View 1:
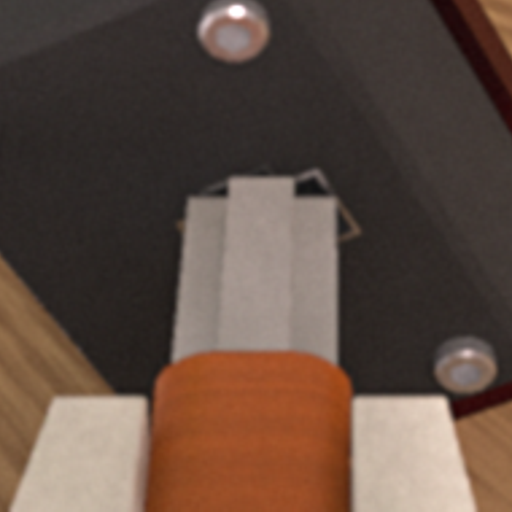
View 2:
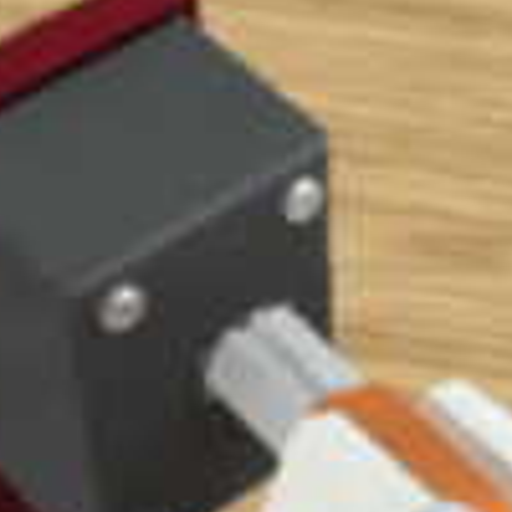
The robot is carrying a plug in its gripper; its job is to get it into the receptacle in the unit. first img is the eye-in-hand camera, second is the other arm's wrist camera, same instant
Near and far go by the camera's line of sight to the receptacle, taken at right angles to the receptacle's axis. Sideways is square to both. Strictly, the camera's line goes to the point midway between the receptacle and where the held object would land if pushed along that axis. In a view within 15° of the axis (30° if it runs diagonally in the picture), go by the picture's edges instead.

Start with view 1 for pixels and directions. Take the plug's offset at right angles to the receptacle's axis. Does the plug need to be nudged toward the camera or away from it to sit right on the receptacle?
Away from it
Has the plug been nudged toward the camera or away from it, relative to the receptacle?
Toward it
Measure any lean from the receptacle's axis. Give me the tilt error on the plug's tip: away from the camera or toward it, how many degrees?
Toward the camera, 3°
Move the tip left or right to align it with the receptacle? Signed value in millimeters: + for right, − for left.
0
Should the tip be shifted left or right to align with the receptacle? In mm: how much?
0 mm
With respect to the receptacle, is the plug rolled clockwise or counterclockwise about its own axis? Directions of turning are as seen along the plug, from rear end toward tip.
clockwise
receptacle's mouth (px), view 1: (268, 227)
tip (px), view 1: (263, 223)
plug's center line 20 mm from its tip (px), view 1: (251, 481)
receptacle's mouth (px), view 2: (249, 350)
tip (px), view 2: (251, 346)
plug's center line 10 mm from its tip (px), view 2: (305, 401)
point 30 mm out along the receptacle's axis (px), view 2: (426, 510)
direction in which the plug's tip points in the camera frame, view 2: [-0.67, -0.60, 0.45]
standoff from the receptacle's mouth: 0 mm
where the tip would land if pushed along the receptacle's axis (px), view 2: (249, 344)
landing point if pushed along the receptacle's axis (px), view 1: (263, 220)
